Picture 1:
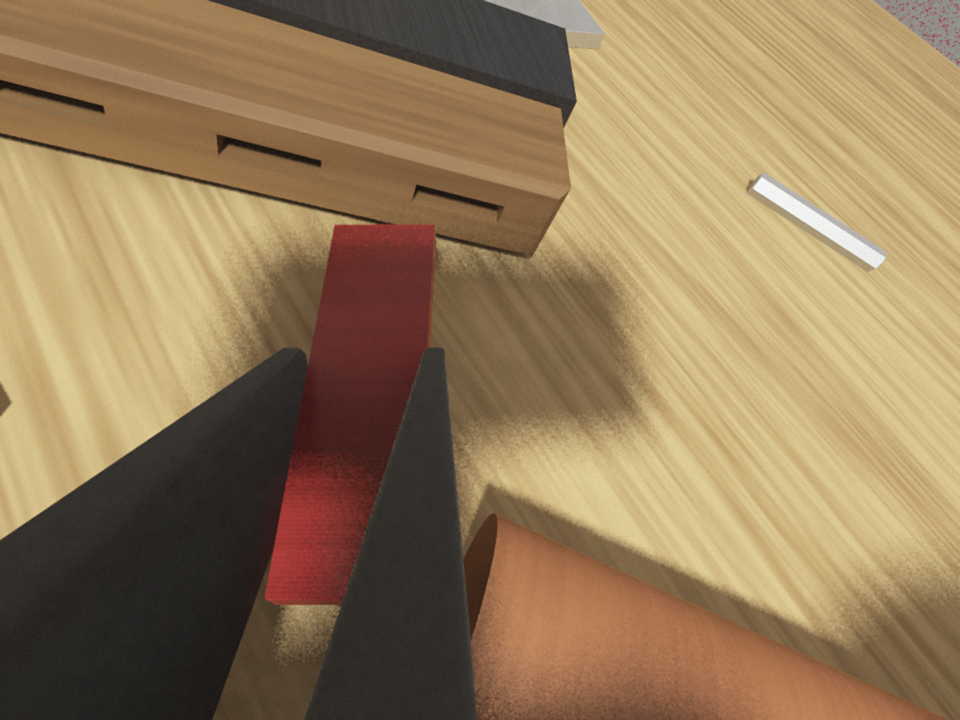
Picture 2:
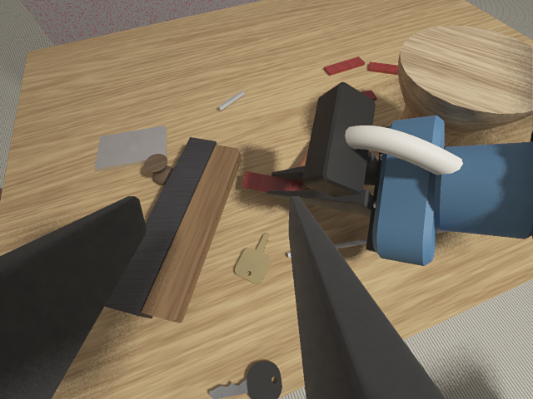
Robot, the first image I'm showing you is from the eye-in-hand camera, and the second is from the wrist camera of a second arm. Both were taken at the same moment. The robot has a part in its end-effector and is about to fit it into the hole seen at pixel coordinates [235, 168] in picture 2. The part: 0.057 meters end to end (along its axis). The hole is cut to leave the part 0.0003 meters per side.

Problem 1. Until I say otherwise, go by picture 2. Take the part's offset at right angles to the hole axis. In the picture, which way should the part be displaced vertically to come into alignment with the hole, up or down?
Up
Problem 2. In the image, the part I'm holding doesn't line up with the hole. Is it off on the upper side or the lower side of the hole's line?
lower
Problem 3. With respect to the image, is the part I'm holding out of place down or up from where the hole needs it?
down
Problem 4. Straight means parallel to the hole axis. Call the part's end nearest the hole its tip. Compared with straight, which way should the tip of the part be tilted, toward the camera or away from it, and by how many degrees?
Away from the camera, 1.9°
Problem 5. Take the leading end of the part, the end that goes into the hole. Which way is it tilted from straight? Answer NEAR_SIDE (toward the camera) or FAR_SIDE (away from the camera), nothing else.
NEAR_SIDE
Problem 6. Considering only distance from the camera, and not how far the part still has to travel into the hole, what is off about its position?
It is too close to the camera
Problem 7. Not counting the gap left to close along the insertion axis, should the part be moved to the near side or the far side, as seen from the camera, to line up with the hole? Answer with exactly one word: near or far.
far
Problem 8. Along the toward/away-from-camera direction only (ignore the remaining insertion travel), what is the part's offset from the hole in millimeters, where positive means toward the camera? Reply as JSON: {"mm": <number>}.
{"mm": 8.3}
